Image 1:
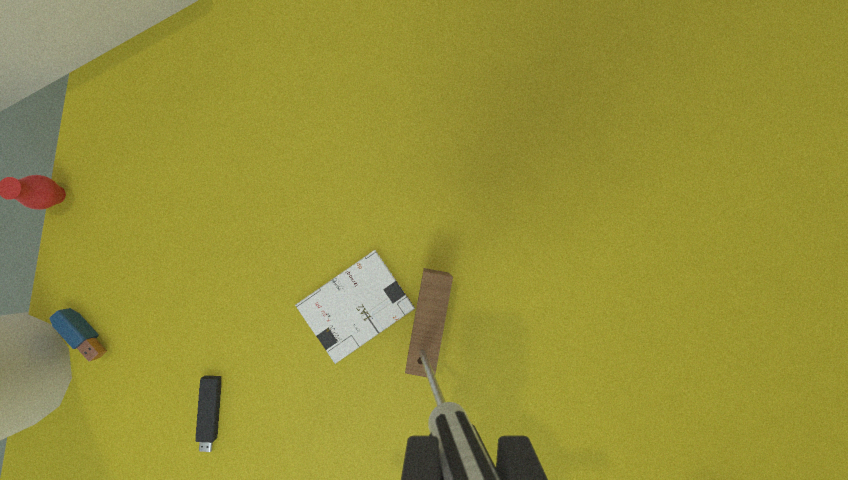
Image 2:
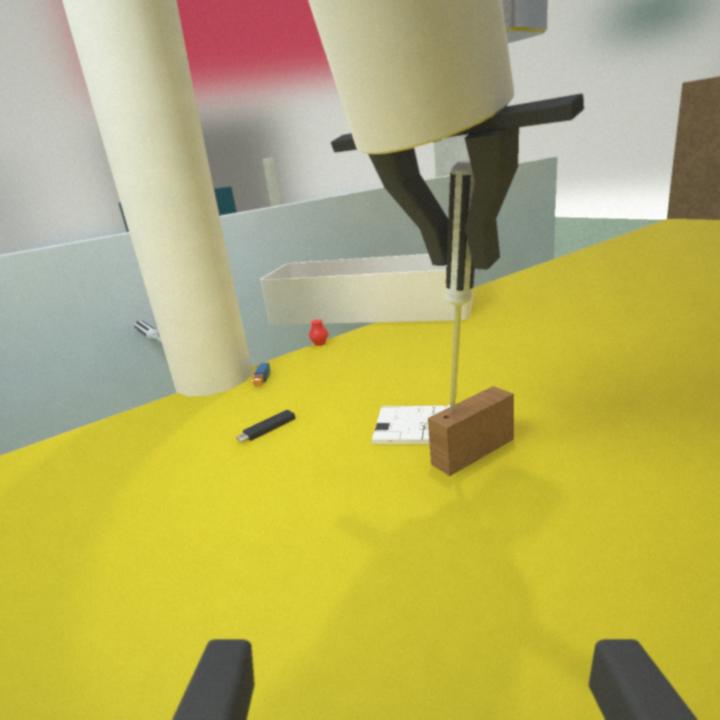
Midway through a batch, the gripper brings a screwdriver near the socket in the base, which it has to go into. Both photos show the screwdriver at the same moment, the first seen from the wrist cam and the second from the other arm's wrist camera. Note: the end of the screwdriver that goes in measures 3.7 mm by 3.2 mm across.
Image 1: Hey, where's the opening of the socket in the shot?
(421, 360)

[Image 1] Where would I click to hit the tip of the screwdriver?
(422, 352)

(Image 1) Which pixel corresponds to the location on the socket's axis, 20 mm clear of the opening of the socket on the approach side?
(420, 374)

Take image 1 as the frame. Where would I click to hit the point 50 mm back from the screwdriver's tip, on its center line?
(436, 391)

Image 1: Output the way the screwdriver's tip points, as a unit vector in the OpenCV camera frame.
[-0.13, 0.00, 0.99]

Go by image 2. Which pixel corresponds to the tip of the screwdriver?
(452, 411)

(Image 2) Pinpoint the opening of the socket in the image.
(446, 417)

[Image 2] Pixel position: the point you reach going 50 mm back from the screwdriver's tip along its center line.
(456, 337)

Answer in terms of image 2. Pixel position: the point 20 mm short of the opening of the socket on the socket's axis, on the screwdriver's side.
(444, 387)

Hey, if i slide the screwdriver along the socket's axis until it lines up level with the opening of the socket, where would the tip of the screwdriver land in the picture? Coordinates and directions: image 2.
(452, 413)

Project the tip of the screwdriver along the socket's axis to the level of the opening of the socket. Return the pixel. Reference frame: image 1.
(422, 351)

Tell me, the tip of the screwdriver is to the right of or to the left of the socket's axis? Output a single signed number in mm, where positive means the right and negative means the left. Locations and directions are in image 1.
+0.5

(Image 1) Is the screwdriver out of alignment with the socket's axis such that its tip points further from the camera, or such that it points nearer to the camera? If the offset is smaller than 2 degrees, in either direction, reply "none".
none

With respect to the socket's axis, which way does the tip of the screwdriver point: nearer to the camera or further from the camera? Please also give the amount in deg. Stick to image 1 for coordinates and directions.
nearer, 1 degree

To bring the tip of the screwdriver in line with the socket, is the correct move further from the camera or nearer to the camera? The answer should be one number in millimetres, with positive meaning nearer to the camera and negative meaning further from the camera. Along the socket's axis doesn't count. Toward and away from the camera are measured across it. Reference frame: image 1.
-5.3

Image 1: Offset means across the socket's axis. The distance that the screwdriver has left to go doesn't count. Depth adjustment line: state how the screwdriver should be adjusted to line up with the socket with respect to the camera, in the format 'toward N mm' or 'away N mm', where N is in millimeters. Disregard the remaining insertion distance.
away 5.3 mm

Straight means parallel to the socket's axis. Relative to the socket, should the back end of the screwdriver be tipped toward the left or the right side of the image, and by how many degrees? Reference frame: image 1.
Toward the left side, 7 degrees

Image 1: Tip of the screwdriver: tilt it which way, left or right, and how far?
7° to the right

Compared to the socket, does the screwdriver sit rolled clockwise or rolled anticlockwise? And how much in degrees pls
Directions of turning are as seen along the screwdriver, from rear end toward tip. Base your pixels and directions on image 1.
Can't tell exactly from this view: somewhere between 16 degrees clockwise and 20 degrees anticlockwise. I'd look again from closer, or from another side.
